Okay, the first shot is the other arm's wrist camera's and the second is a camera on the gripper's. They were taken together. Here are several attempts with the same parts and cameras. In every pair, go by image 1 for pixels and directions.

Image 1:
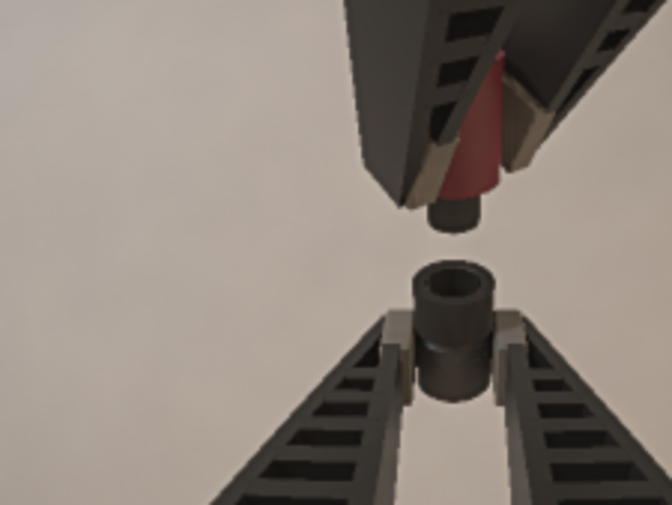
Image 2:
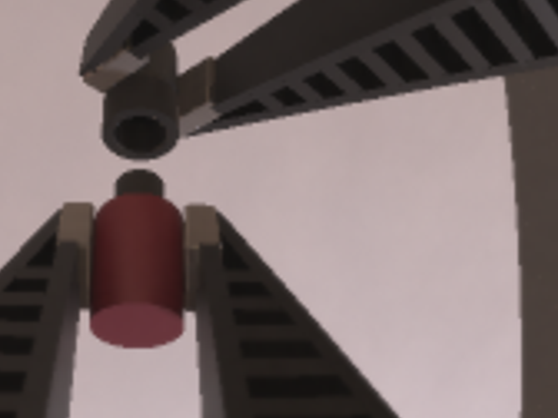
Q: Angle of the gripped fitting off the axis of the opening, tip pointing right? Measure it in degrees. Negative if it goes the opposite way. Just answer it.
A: 0

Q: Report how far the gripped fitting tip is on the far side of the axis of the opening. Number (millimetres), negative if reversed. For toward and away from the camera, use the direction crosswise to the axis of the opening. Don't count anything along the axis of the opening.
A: 0.0

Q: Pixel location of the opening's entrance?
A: [453, 281]

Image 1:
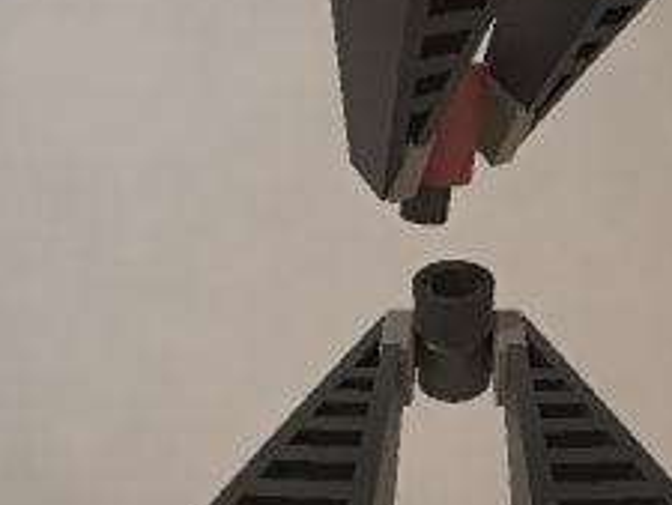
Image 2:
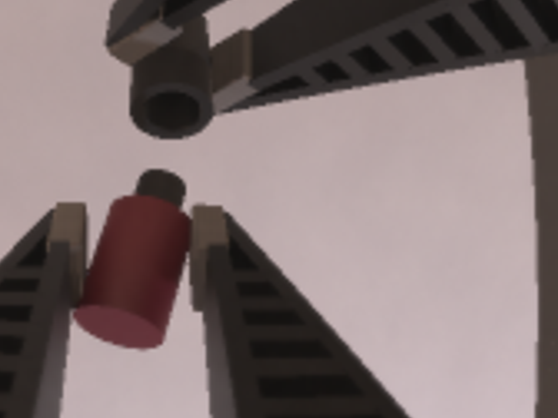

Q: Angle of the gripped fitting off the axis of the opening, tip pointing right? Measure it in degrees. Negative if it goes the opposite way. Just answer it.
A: -9

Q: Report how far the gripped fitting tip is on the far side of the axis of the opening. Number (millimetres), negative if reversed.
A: 9.2

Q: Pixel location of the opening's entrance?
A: [453, 281]

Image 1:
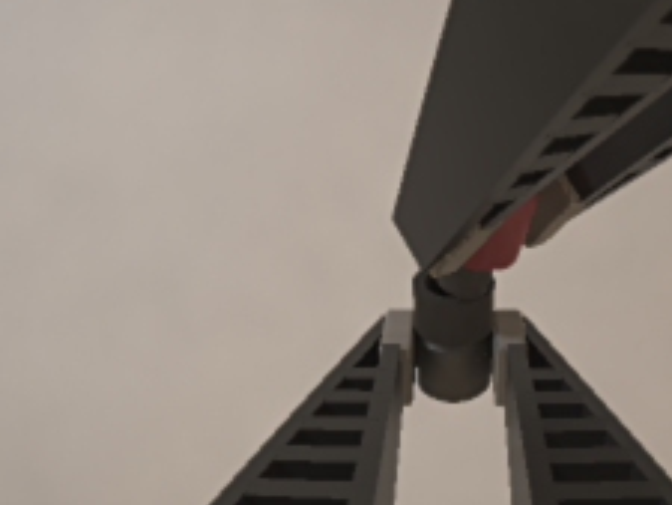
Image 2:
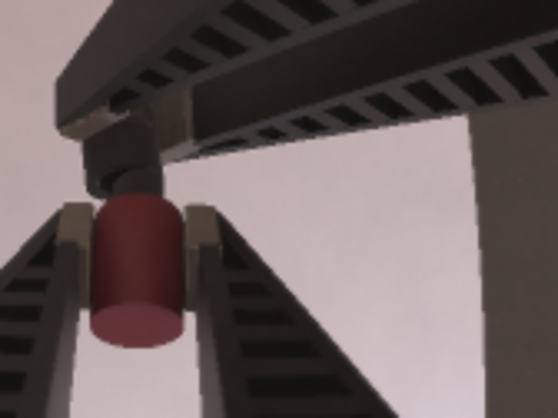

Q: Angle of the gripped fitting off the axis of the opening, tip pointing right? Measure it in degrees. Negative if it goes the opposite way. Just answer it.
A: -13

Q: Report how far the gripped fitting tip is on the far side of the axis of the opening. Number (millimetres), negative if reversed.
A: -5.6

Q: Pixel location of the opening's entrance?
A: [453, 281]

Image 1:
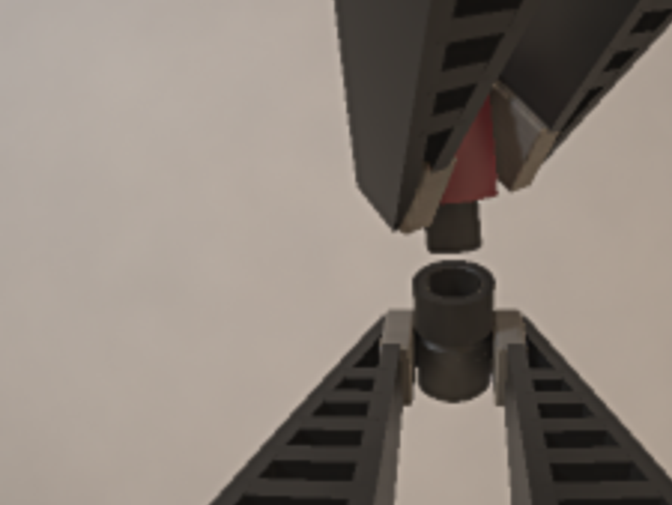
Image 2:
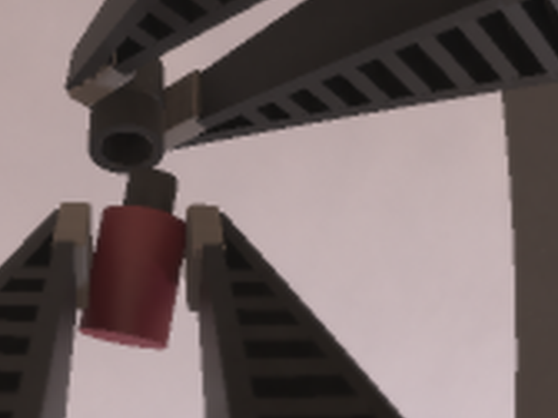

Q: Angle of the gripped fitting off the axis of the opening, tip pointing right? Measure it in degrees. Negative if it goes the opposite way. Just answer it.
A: 5

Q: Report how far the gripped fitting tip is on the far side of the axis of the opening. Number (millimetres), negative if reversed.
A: -8.8

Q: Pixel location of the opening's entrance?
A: [453, 281]
